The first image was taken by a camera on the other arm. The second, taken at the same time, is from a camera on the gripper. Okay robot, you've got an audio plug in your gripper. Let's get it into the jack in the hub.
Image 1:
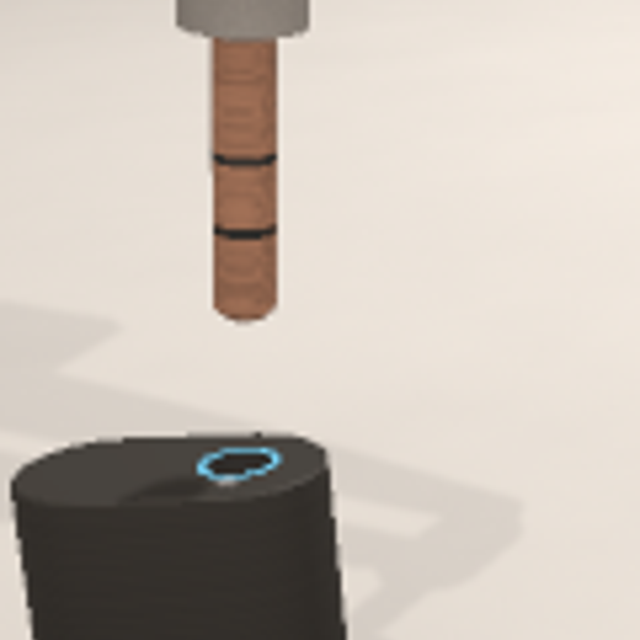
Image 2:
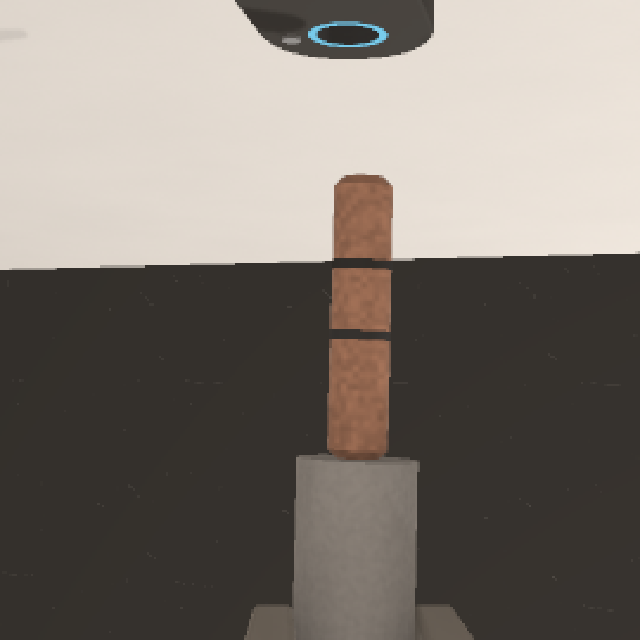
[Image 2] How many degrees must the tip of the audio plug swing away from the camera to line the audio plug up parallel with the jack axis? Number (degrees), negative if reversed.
6

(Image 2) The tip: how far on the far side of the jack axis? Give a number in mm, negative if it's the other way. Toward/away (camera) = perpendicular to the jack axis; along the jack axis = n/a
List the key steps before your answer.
Image 2: tip at (364, 177), jack at (347, 34)
Image 1: tip at (245, 314), jack at (238, 463)
Let g be the gap along the axis, d the offset away from image 2's camera, and s the offset to the right in image 2
s ≈ 2.1 mm
In image 2 it looks 15.3 mm out along the axis: 0.95 g + 0.31 d = 15.3
In image 1 it looks 2.4 mm across the axis (right is positive): 0.91 d + 0.41 s = 2.4
Solving: g = 15.6 mm, d = 1.7 mm
So: 1.7
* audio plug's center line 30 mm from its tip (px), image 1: (243, 25)
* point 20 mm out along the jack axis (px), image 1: (217, 279)
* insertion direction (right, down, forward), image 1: [0.04, 0.95, 0.32]
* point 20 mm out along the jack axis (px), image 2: (343, 214)
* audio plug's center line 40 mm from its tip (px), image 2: (354, 555)
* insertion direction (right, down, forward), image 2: [0.04, -0.98, 0.21]
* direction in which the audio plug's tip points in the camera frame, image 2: [0.04, -0.99, 0.11]
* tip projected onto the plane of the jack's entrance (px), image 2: (367, 39)
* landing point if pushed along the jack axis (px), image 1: (261, 456)

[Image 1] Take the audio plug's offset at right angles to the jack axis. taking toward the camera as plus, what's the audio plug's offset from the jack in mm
-1.3 mm

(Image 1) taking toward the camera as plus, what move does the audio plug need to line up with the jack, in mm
+1.3 mm

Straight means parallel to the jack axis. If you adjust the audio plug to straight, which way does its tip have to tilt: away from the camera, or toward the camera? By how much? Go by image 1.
Toward the camera, 3 degrees

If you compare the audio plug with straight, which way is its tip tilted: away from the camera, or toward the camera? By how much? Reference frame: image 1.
Away from the camera, 3 degrees
